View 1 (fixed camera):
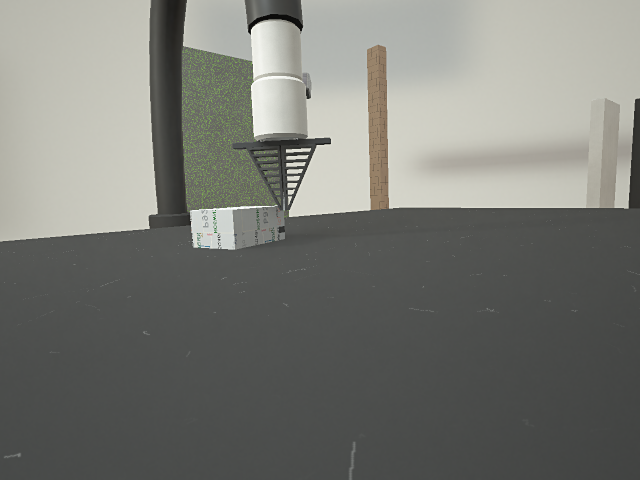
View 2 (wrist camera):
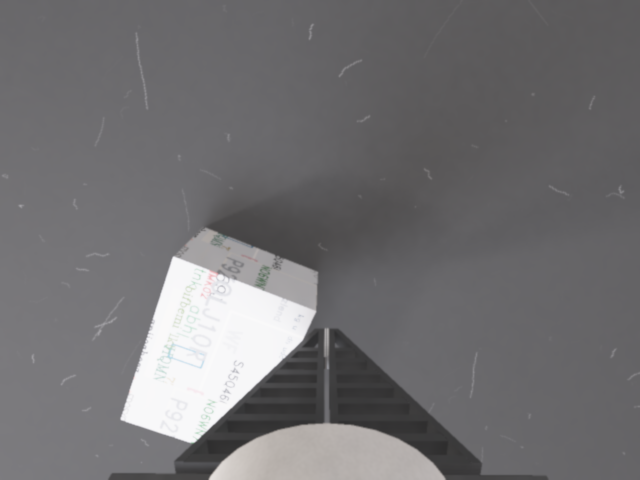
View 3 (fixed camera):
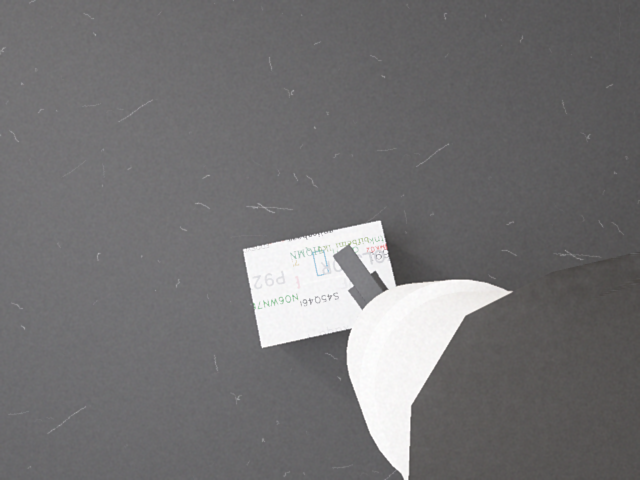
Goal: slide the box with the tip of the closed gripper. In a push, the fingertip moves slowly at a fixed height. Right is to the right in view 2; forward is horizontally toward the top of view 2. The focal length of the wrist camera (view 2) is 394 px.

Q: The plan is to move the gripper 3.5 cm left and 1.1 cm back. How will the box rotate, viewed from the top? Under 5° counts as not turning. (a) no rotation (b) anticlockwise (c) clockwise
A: b

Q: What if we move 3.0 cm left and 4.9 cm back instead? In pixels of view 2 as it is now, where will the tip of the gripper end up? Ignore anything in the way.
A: [257, 429]

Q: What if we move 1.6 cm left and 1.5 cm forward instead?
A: [285, 299]

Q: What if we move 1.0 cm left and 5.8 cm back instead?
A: [302, 447]
